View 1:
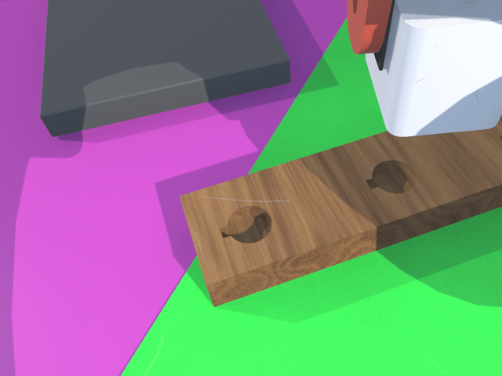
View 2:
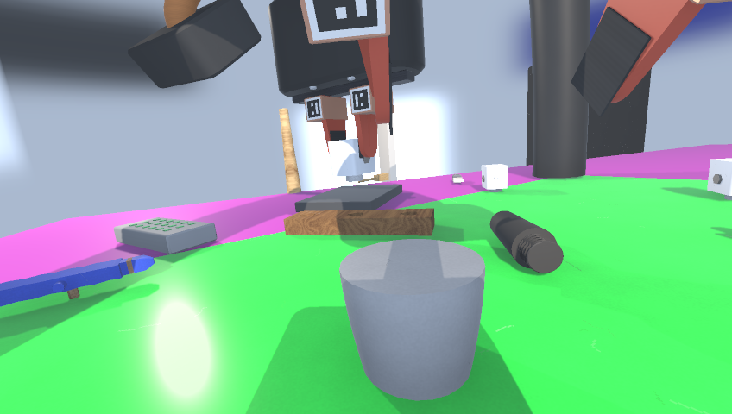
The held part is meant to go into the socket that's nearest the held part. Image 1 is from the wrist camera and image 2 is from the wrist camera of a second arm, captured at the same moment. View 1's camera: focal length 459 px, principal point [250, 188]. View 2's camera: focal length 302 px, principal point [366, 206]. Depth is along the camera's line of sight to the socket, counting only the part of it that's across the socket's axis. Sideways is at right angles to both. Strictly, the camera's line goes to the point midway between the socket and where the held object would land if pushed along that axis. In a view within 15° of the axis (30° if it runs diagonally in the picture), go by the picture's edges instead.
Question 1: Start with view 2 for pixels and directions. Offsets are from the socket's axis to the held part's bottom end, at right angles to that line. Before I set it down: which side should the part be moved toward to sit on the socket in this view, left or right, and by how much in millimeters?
Left, 1.4 millimeters
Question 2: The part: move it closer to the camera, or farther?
Farther
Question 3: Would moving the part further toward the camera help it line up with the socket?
No
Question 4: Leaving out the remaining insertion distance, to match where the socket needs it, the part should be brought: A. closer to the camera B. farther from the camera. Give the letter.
B
